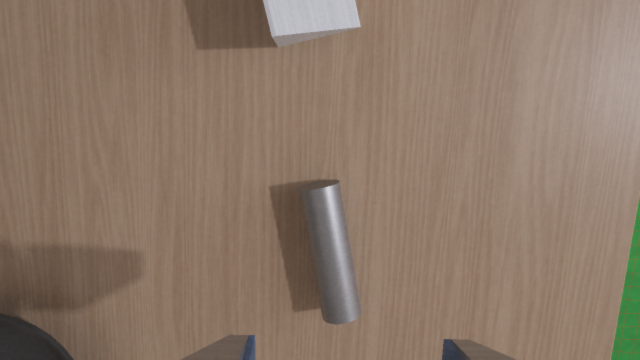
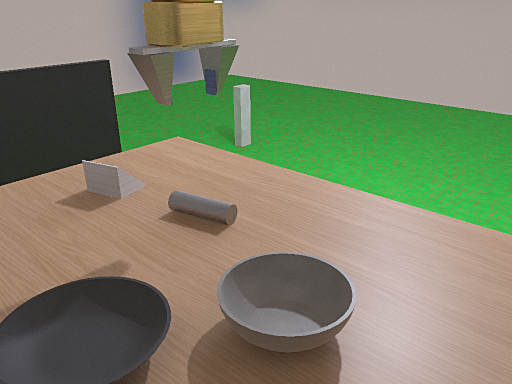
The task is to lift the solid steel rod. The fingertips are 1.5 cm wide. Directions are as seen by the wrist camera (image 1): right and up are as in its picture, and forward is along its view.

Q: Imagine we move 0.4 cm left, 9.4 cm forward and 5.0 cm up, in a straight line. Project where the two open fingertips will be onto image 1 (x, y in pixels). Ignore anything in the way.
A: [274, 189] and [385, 193]

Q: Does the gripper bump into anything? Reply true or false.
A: false

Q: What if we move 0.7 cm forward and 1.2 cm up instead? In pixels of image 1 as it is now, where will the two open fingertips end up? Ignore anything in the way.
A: [258, 310] and [435, 313]

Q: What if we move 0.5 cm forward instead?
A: [258, 349] and [437, 353]
